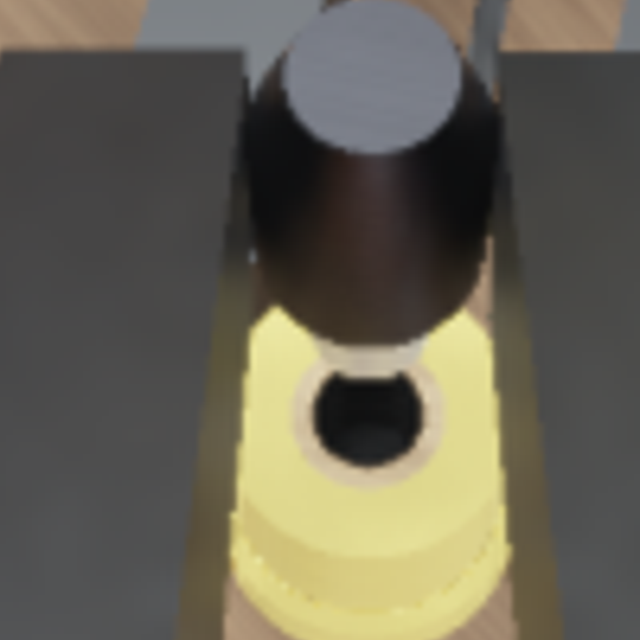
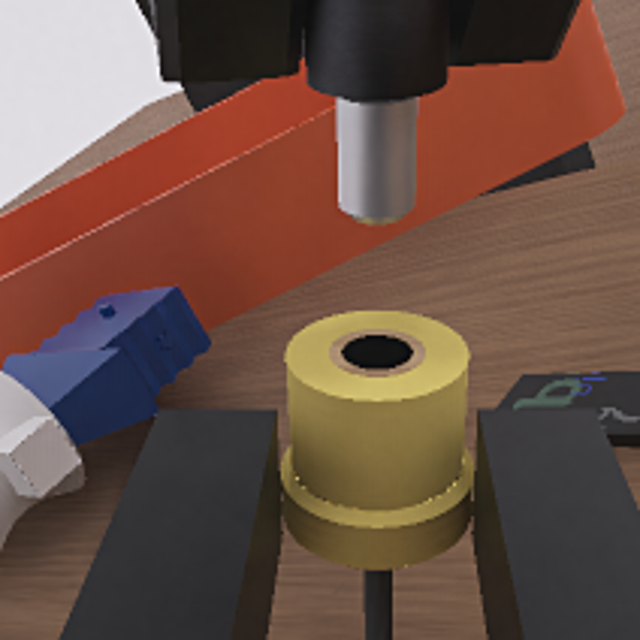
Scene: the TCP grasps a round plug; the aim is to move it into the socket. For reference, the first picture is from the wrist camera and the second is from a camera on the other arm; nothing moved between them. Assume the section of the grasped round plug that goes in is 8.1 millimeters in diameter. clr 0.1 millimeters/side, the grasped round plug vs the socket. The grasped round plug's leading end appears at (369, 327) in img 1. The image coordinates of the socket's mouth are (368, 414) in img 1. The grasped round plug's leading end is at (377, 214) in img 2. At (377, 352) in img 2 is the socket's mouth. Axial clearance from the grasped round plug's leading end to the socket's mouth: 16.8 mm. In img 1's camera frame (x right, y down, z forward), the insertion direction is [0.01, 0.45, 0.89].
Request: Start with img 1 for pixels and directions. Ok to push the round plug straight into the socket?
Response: Yes. It's lined up and straight, so guide it straight in.
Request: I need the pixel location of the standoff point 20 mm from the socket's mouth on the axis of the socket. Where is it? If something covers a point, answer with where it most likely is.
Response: (368, 309)
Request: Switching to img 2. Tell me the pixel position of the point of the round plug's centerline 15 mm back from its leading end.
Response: (376, 69)
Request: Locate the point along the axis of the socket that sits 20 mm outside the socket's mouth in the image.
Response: (377, 185)
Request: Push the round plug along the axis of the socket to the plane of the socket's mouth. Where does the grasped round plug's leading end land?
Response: (377, 352)
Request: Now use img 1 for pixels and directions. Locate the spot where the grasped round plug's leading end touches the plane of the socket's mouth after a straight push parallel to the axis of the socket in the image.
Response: (368, 413)
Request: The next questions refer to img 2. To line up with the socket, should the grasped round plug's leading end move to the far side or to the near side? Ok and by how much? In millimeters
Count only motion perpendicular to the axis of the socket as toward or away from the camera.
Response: 0.1 mm to the far side
